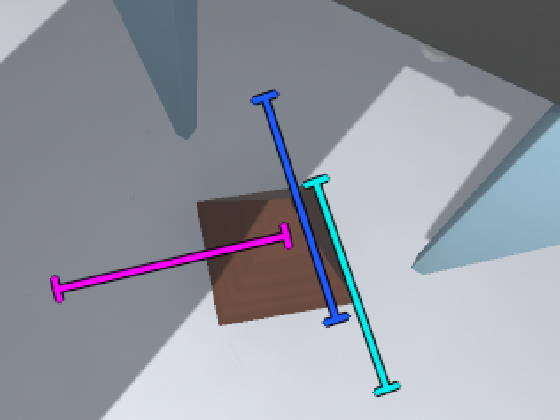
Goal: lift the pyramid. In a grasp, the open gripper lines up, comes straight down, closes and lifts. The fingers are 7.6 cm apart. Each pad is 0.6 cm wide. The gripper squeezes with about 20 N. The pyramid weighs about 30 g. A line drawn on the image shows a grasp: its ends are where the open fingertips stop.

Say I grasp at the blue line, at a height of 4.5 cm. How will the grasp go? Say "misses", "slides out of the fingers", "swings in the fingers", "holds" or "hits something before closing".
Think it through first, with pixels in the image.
Open fingertips: (264, 97) and (336, 319)
Way in: clear.
Between the pads: nothing. They close 0.7 cm short of it.
Answer: misses
